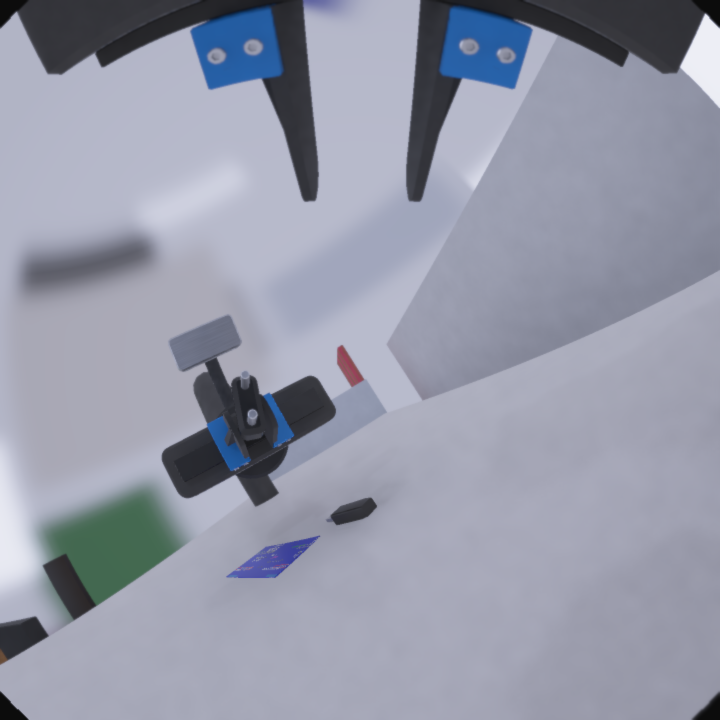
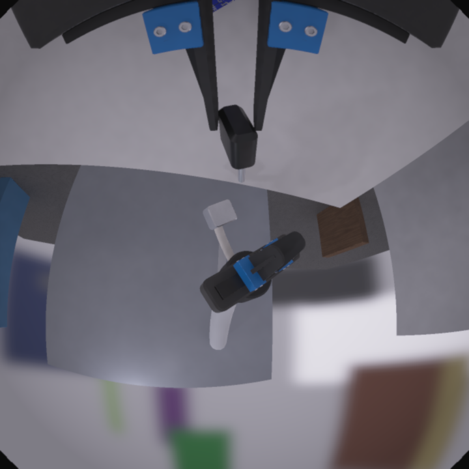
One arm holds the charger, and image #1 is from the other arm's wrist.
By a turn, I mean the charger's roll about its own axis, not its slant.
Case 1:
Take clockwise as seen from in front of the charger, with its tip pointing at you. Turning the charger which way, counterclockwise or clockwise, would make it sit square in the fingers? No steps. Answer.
Counterclockwise

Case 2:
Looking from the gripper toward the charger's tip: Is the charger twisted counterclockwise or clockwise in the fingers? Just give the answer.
Counterclockwise

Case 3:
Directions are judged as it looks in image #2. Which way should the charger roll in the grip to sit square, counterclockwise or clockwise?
Clockwise

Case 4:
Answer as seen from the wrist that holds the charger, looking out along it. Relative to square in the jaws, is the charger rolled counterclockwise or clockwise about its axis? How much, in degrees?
17 degrees counterclockwise
